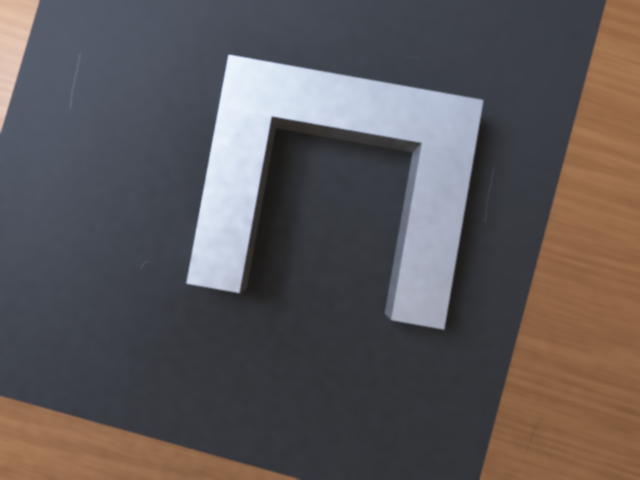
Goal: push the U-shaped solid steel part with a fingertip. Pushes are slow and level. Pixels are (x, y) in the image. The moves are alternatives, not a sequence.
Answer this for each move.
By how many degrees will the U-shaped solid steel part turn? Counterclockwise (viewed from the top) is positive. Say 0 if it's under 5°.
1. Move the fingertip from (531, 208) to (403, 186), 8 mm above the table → 0
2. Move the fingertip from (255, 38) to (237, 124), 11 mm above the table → 21
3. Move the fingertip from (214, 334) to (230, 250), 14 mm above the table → -9
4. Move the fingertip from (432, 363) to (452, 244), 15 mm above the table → 19
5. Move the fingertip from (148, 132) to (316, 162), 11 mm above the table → 0
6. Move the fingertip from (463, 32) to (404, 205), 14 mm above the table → -34
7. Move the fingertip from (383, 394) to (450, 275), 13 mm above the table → 15
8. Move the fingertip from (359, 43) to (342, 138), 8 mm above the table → 0
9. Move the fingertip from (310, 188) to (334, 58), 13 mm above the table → -17
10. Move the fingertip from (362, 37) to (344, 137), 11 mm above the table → 0
